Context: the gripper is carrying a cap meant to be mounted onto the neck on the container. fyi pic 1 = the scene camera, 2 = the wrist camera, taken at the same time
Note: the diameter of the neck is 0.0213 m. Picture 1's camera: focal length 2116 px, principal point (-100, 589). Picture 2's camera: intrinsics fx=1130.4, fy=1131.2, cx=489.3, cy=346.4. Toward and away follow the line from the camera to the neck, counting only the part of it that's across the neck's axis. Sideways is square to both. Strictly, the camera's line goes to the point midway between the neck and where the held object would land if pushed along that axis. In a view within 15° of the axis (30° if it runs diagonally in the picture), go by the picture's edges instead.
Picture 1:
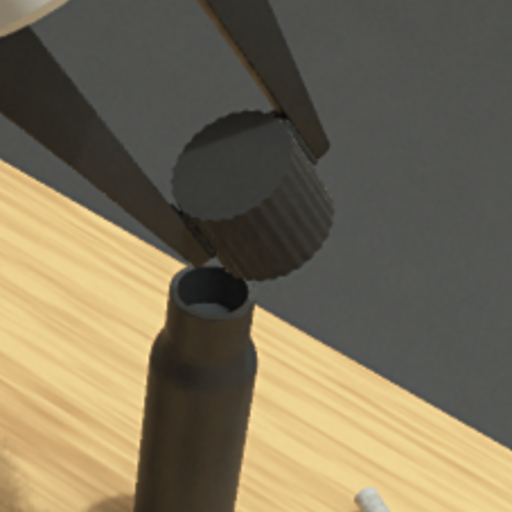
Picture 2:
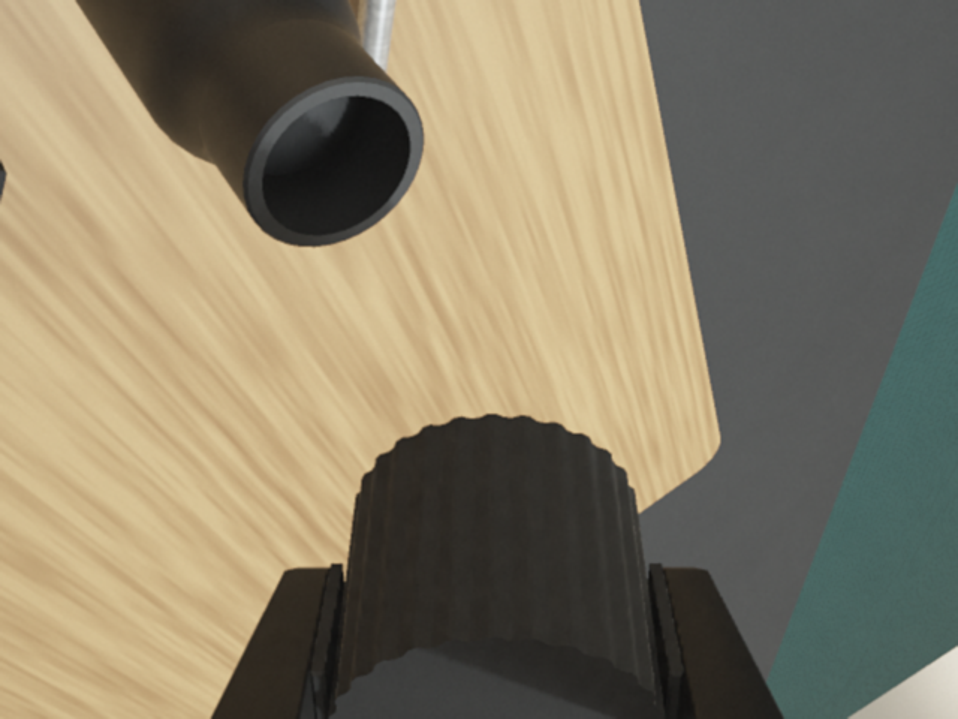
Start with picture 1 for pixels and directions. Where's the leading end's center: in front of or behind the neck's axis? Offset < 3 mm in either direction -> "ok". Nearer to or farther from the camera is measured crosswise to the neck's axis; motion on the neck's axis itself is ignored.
In front

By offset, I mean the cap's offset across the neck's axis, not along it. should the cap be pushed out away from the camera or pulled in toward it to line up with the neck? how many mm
pushed out away from the camera, 15.6 mm

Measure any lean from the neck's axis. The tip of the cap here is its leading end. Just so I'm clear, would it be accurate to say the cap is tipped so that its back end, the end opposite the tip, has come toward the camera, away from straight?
Yes
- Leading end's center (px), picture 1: (274, 227)
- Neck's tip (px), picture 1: (212, 290)
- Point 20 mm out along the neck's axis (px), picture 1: (221, 226)
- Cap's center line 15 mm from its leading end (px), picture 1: (248, 189)
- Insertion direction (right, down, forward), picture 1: [0.02, 0.63, 0.77]
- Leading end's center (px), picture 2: (495, 515)
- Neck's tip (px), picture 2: (338, 168)
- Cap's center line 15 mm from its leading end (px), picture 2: (496, 641)
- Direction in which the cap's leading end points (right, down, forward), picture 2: [0.00, -0.65, 0.76]
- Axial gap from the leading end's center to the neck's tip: 35.1 mm
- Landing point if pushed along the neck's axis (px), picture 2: (343, 303)
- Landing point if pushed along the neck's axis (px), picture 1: (256, 340)

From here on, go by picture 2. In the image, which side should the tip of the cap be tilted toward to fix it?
Left

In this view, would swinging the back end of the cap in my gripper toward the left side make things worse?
Yes

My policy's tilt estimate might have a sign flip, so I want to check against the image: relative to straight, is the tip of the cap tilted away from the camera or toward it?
The tip is tilted away from the camera.

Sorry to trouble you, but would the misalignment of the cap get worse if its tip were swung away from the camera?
Yes
